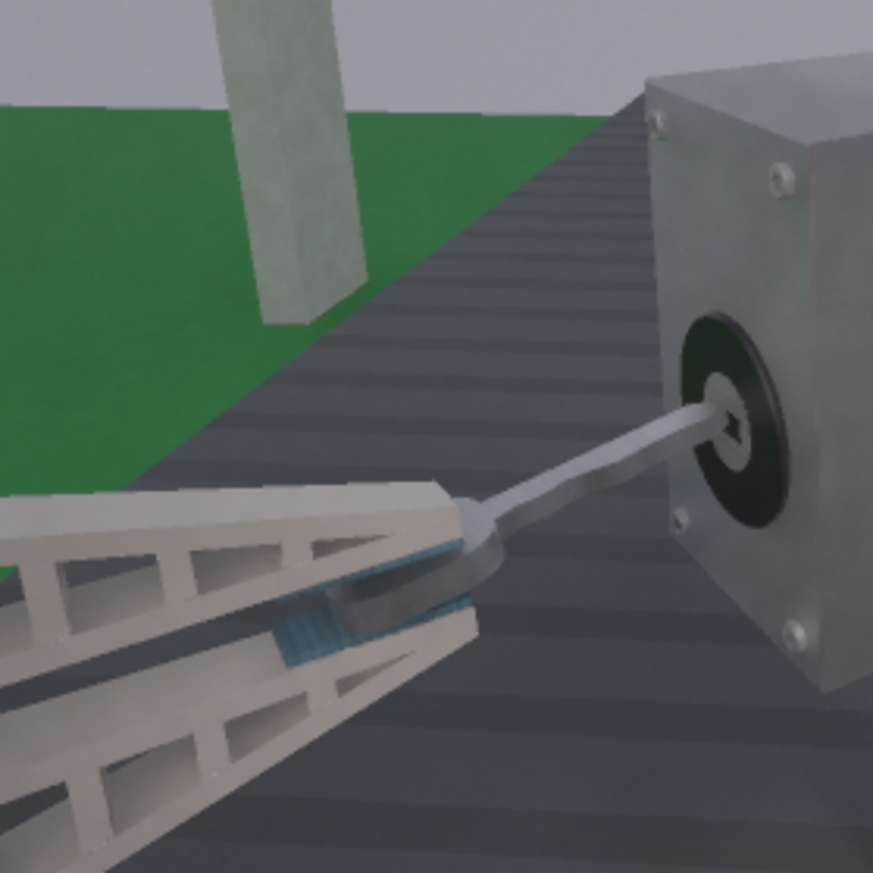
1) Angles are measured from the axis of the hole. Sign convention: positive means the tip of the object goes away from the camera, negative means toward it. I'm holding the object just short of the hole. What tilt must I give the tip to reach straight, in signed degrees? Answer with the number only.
3
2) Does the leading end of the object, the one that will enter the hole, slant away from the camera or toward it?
toward
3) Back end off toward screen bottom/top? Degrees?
Toward screen bottom, 9°
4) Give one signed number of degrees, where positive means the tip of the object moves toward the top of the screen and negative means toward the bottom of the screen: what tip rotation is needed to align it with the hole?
-9
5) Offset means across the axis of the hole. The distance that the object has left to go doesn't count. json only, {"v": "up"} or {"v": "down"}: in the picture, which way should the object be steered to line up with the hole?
{"v": "down"}
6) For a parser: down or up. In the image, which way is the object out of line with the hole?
up
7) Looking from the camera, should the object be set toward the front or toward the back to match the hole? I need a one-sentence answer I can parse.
It should be set toward the back.
